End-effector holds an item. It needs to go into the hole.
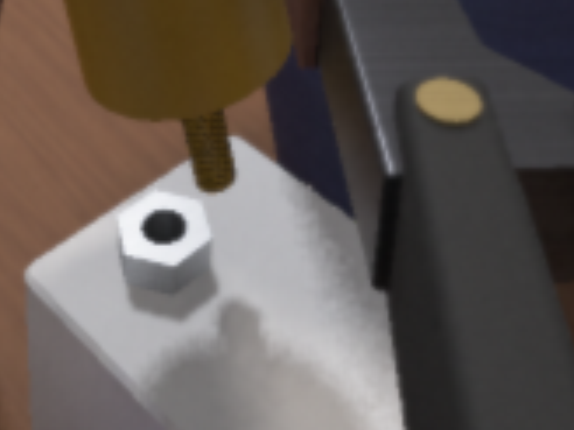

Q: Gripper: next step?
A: Swing the item's rear end 12° right, pivoting on its bottom. Move the item 7.0 mm left. Then guide it straight in.
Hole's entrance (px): (164, 226)
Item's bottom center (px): (216, 178)
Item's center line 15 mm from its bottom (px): (196, 90)
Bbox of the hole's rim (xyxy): [140, 208, 187, 245]
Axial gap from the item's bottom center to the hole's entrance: 8.0 mm
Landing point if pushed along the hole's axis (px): (214, 224)
